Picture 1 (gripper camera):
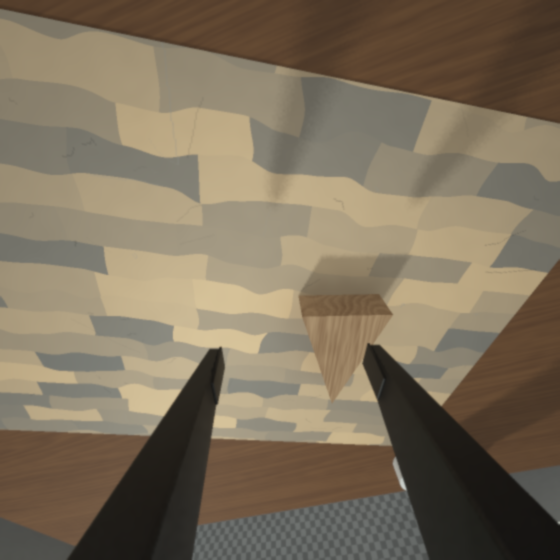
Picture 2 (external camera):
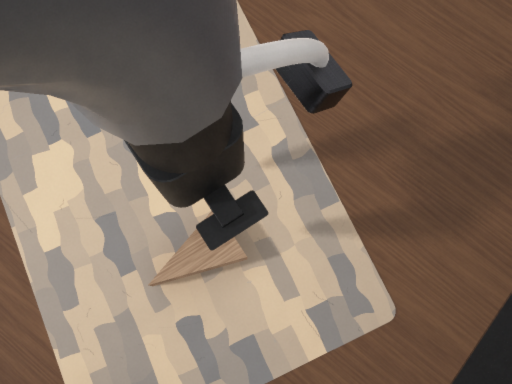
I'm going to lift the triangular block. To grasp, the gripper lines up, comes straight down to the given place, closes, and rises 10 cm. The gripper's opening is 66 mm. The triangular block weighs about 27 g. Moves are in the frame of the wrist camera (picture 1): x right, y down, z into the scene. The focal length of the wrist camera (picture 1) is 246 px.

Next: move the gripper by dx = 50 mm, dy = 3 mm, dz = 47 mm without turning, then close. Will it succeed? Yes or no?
No

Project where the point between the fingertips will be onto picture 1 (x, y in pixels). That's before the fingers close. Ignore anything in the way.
(366, 337)

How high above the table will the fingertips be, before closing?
11 mm
